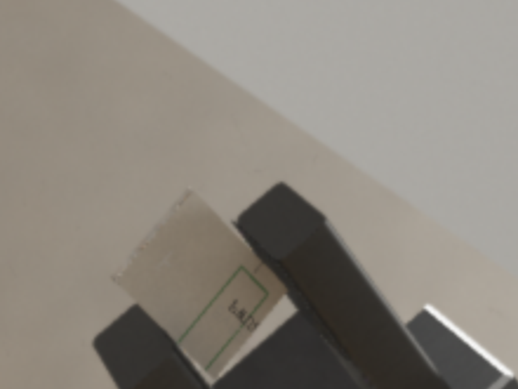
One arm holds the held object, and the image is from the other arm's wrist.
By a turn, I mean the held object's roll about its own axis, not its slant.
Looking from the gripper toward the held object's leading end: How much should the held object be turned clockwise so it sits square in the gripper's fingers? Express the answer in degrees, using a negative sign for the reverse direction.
-6
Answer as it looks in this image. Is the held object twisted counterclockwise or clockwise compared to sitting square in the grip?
Counterclockwise
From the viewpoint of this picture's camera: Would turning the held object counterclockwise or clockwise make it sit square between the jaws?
Clockwise
